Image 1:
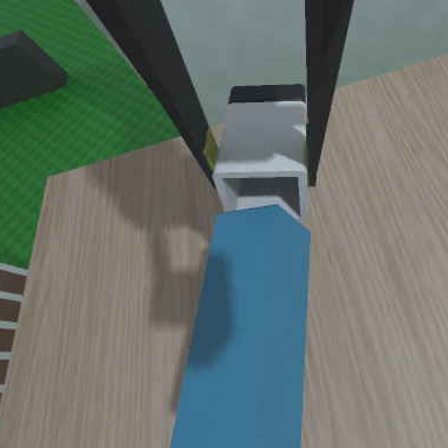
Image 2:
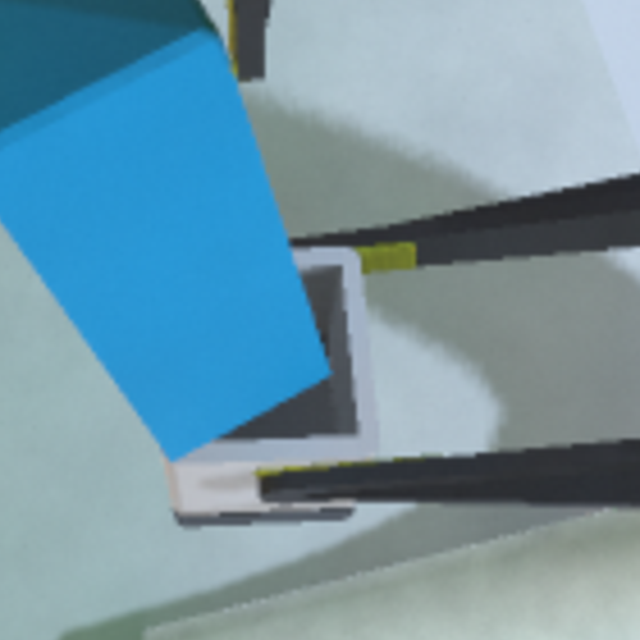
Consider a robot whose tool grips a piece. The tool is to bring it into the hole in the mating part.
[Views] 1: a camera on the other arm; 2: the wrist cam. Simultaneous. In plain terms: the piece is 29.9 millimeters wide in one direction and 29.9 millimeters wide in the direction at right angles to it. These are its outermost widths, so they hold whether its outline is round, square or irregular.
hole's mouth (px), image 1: [264, 199]
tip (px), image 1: [265, 221]
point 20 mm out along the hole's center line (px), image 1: [260, 241]
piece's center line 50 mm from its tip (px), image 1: [250, 350]
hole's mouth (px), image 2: [263, 351]
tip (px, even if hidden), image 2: [214, 344]
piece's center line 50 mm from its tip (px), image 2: [150, 218]
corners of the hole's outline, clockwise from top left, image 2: [174, 272], [341, 264], [359, 435], [180, 443]
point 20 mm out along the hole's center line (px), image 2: [265, 314]
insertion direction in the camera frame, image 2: [0.03, 0.52, 0.85]
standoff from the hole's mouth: 5 mm
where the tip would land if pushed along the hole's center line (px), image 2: [214, 353]
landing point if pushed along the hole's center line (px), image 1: [266, 211]

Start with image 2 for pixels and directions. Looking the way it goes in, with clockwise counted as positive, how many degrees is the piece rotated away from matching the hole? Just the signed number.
-24

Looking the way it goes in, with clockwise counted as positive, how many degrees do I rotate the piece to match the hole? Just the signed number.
+24

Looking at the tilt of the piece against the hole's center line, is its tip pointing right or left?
right

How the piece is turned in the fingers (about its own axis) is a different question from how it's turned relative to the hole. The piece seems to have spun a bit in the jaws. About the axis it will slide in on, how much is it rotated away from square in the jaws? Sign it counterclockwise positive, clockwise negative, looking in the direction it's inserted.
24°

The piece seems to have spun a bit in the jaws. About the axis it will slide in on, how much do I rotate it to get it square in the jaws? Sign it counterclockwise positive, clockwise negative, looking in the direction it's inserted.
-24°

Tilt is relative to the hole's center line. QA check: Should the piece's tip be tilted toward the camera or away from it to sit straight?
The tip should be tilted 3° away from the camera.

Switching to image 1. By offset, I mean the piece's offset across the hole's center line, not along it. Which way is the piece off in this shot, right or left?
It's off to the right.
